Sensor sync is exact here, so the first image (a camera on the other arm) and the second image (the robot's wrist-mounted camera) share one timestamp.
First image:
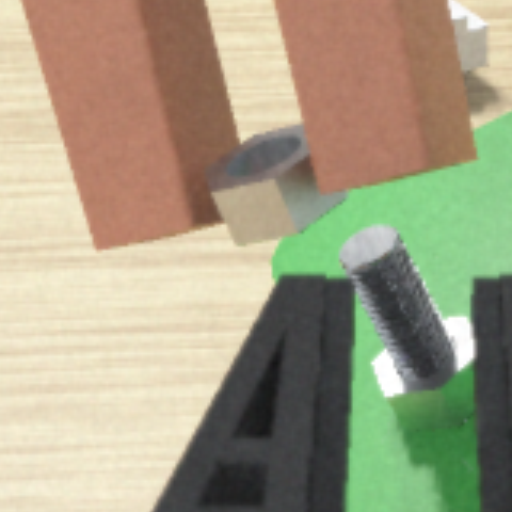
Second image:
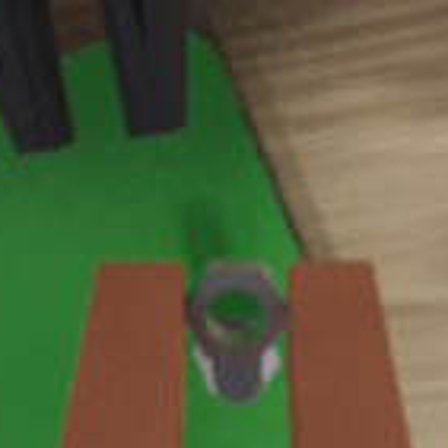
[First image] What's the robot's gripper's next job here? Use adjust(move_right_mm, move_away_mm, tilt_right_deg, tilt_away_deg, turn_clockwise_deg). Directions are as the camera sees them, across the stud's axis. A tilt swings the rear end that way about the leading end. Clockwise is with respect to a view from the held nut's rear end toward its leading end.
adjust(4.5, 10.2, -4, -8, 0)
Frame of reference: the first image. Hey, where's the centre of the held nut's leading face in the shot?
(288, 211)
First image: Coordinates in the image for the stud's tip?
(367, 245)
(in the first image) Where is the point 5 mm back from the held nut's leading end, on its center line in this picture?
(263, 157)
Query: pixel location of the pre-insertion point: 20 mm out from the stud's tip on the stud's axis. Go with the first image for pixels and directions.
(270, 59)
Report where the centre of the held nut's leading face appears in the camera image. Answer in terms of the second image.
(235, 302)
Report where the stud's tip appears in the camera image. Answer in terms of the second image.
(238, 380)
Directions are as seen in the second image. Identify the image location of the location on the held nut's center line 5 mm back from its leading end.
(235, 316)
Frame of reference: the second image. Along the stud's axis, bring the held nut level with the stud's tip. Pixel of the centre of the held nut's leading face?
(234, 285)
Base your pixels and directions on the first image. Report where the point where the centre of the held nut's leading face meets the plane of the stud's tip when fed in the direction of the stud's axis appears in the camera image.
(351, 327)
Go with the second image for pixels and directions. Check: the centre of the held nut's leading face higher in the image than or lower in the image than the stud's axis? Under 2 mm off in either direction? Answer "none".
Higher
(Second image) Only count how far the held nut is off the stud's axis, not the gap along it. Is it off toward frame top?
Yes
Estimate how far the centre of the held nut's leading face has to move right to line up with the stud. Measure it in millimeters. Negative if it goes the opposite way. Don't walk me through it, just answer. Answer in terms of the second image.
0
